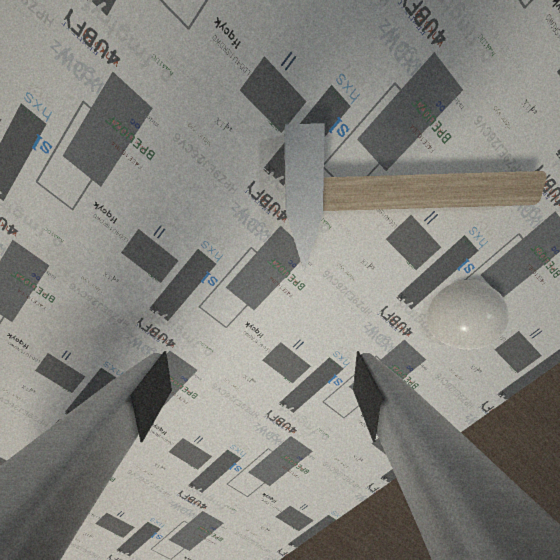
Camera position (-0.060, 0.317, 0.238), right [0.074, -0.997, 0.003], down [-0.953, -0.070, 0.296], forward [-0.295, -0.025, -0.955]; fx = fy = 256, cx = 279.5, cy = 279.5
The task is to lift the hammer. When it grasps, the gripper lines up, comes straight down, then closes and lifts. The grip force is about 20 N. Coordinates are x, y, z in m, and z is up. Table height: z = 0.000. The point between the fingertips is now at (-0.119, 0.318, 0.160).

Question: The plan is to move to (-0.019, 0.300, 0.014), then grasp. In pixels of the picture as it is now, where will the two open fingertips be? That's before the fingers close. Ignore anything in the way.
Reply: (260, 148) and (345, 148)

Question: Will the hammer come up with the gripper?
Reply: Yes
